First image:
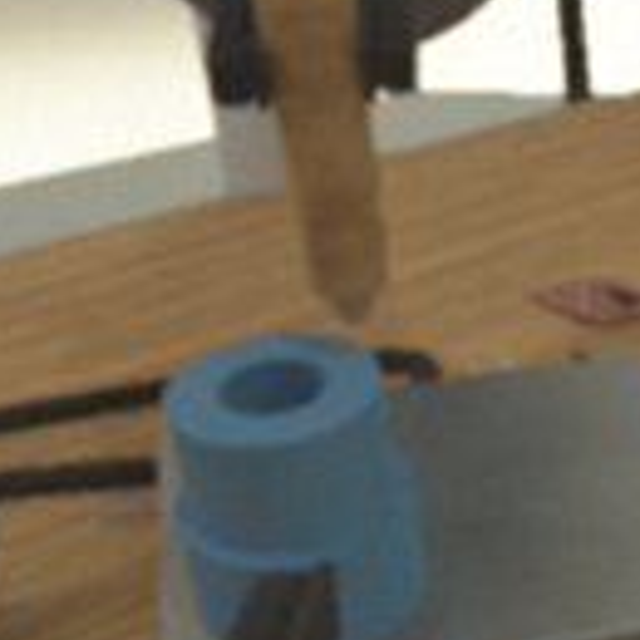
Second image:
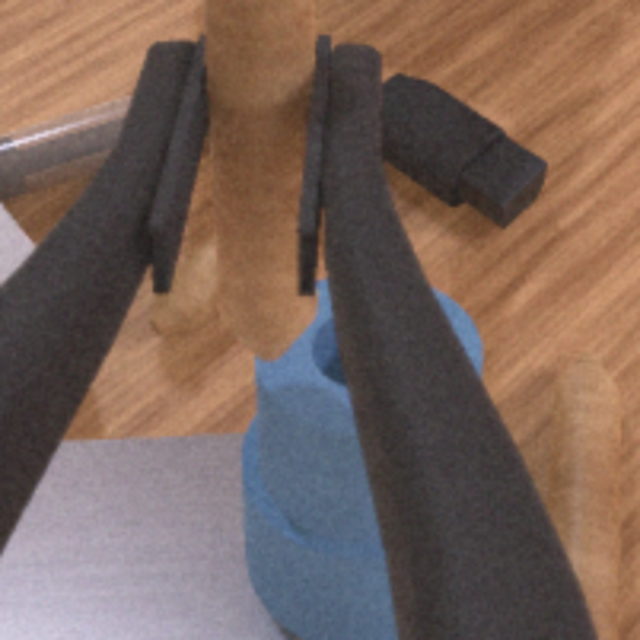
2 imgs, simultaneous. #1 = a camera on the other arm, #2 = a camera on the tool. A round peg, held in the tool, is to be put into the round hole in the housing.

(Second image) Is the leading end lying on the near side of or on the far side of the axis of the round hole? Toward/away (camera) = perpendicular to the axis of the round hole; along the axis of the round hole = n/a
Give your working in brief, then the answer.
The second image: leading end at (269, 352), round hole at (368, 348)
The first image: leading end at (356, 320), round hole at (272, 386)
Let g be the gap along the axis, d the offset away from the second image's camera, and s the offset to the right in the second image
s ≈ -10.8 mm
In the second image it looks -0.6 mm out along the axis: 0.73 g + 0.68 d + 0.03 s = -0.6
In the first image it looks 6.2 mm out along the axis: 0.86 g - 0.51 d + 0.04 s = 6.2
Solving: g = 4.6 mm, d = -5.3 mm
Answer: near side
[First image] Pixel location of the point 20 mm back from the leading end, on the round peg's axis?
(332, 168)
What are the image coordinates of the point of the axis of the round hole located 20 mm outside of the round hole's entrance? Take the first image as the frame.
(242, 236)
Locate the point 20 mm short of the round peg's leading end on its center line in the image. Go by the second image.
(265, 199)
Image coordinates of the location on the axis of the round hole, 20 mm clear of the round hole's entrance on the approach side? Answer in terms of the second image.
(370, 203)
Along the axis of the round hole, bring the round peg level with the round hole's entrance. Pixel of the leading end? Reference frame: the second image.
(270, 384)
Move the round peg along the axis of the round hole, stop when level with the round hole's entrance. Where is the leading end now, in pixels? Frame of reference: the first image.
(361, 352)
